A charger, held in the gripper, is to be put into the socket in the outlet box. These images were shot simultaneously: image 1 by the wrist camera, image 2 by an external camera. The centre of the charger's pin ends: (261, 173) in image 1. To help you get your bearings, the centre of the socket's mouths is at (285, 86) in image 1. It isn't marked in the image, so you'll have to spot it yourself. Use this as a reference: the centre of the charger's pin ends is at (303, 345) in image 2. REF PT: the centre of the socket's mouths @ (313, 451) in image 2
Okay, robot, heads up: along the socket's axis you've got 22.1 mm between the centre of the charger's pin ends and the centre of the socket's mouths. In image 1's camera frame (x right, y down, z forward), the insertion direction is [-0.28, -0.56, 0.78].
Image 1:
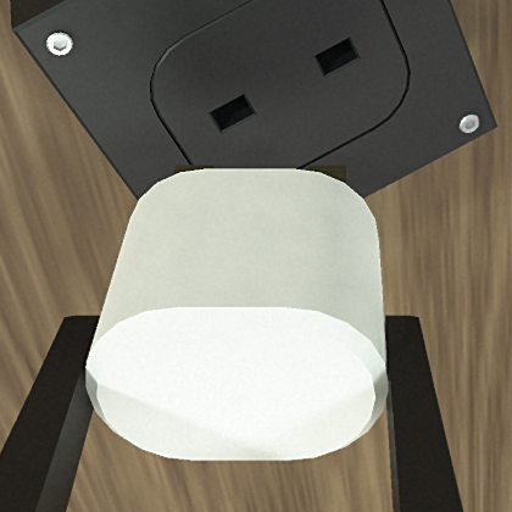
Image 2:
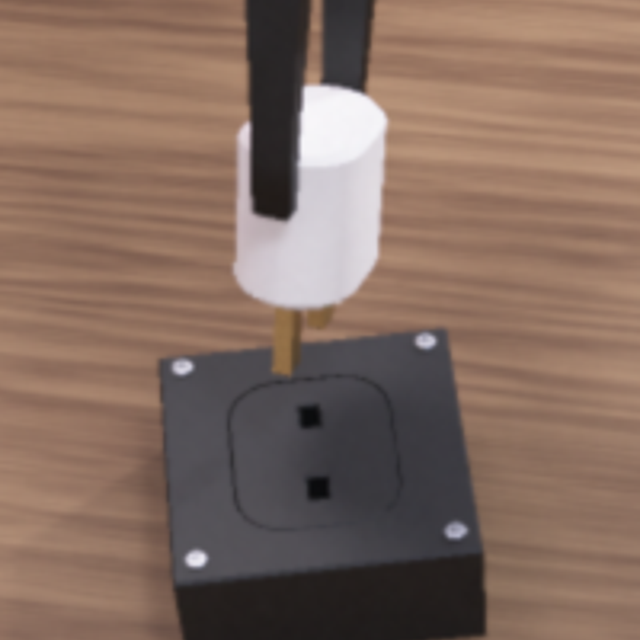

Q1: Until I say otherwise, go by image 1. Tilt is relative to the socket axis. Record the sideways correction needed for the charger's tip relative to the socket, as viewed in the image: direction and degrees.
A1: Left, 15°
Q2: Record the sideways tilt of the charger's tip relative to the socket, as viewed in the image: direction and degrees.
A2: Right, 15°
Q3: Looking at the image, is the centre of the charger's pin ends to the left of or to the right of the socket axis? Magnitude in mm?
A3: left, 10.3 mm
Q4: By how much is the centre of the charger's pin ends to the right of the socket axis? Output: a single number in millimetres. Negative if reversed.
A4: -10.3
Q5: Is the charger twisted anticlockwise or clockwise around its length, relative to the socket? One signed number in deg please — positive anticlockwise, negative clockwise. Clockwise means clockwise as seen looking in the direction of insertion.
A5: -24
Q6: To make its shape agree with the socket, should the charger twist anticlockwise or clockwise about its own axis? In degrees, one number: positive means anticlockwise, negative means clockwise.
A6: 24
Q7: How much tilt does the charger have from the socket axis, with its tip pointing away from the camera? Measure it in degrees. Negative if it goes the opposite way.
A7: 7
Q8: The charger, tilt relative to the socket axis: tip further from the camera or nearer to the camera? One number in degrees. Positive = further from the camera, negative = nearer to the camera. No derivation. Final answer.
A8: 7
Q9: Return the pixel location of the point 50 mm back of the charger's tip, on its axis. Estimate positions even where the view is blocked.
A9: (237, 385)
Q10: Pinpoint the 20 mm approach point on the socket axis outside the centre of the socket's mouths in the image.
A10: (313, 140)
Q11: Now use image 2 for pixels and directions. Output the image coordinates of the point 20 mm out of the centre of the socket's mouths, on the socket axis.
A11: (305, 386)
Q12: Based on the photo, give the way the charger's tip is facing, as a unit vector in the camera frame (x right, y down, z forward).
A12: [-0.08, 0.78, 0.62]
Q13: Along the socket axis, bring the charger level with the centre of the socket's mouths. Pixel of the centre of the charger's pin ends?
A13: (311, 417)
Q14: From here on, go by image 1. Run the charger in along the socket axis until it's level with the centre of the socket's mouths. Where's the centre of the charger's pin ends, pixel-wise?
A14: (235, 110)
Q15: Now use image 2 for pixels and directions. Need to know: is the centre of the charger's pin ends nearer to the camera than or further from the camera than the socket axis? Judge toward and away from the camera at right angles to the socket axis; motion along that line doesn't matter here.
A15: further
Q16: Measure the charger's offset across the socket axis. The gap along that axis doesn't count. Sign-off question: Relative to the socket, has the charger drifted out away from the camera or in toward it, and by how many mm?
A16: Out away from the camera, 10.3 mm
